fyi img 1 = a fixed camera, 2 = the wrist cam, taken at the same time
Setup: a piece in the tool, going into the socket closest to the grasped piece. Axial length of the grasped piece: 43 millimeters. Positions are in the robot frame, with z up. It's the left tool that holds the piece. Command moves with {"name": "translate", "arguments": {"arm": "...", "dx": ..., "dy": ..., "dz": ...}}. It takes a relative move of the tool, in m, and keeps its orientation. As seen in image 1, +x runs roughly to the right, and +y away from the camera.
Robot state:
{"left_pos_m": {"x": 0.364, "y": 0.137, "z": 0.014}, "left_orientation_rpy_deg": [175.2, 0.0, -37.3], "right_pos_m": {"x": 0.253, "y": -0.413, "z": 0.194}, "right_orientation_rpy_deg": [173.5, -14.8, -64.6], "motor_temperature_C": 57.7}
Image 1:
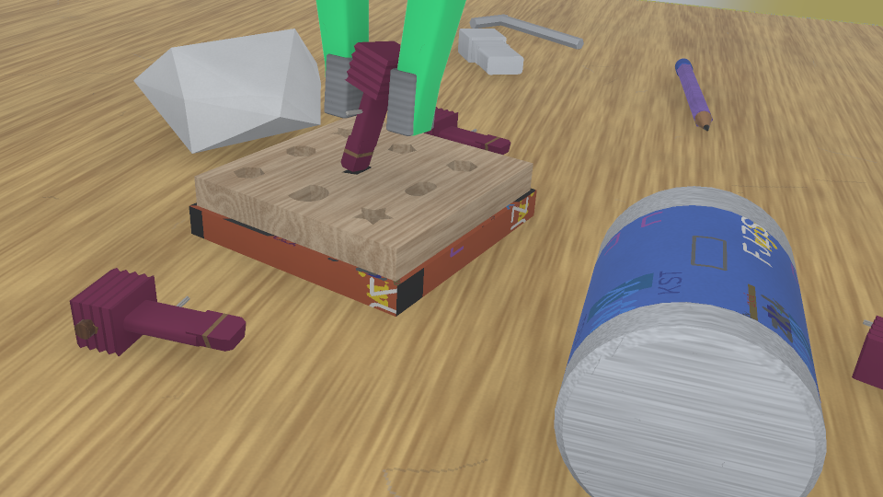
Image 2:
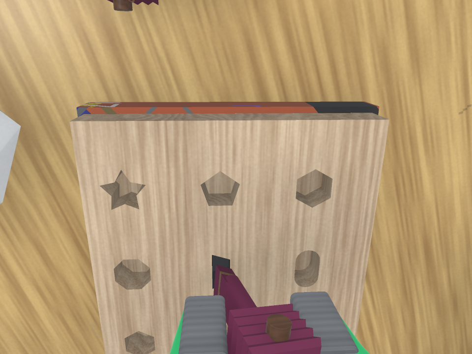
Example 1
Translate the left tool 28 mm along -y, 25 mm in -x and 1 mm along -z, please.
{"name": "translate", "arguments": {"arm": "left", "dx": -0.025, "dy": -0.028, "dz": -0.001}}

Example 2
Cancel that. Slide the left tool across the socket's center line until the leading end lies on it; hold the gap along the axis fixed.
{"name": "translate", "arguments": {"arm": "left", "dx": 0.001, "dy": 0.001, "dz": 0.000}}
